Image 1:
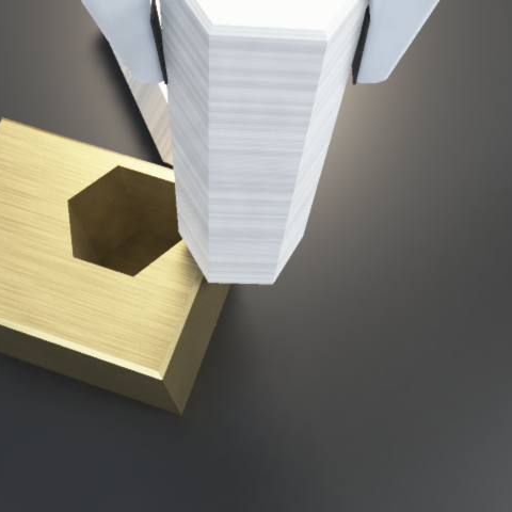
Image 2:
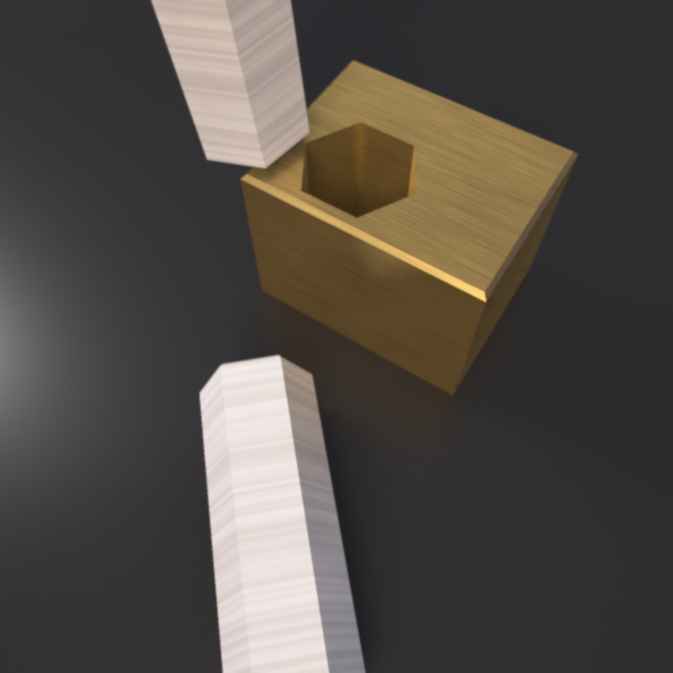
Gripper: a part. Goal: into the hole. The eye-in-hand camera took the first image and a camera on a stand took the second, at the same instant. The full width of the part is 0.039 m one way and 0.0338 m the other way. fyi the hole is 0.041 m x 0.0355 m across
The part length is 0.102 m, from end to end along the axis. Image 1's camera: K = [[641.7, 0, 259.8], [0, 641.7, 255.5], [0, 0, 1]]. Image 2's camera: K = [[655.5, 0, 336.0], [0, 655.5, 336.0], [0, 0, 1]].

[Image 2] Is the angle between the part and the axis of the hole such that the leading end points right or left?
Right
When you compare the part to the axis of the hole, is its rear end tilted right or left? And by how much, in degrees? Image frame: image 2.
Left, 4°
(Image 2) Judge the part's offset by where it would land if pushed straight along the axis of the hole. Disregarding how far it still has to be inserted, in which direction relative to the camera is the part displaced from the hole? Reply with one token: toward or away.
away
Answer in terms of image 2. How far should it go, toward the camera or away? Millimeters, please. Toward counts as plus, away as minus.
+18 mm
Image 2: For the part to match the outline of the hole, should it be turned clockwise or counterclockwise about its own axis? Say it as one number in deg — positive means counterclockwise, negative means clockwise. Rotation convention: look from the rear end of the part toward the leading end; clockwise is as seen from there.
-18
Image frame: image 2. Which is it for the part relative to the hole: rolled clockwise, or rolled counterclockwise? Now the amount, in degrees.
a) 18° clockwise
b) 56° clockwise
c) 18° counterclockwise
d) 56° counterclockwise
c
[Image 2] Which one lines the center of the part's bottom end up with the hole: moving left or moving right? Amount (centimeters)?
Right, 3.3 cm
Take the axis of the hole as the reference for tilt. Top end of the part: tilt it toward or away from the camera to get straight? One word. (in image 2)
away
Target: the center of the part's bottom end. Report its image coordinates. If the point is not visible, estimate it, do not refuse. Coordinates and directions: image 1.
(241, 236)
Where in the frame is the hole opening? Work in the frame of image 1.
(125, 218)
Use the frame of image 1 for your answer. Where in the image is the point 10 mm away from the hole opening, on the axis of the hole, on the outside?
(120, 204)
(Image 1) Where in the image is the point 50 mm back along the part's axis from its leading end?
(250, 141)
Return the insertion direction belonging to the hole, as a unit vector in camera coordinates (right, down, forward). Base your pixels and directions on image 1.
[-0.02, 0.39, 0.92]
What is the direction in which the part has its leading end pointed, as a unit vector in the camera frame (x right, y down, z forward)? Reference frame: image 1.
[-0.07, 0.44, 0.90]
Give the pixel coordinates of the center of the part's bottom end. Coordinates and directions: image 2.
(252, 127)
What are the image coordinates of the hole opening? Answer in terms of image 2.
(358, 167)
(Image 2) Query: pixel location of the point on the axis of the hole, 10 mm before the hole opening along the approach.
(359, 144)
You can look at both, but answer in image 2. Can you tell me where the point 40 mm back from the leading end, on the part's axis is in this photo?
(226, 19)
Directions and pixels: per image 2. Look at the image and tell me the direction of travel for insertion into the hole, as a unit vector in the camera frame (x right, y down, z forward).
[0.01, 0.49, 0.87]
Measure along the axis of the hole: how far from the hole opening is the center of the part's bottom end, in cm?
0.2 cm
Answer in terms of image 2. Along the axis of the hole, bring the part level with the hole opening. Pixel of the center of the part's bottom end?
(253, 132)
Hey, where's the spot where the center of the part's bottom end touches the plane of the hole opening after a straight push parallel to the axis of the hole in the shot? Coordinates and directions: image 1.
(241, 239)
